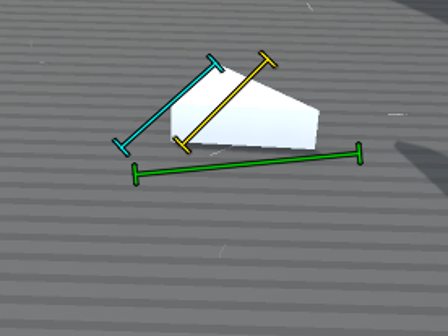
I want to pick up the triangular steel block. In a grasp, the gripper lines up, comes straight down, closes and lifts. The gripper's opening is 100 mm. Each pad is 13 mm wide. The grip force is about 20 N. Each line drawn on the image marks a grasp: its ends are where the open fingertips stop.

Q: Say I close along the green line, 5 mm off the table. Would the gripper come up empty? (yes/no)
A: yes
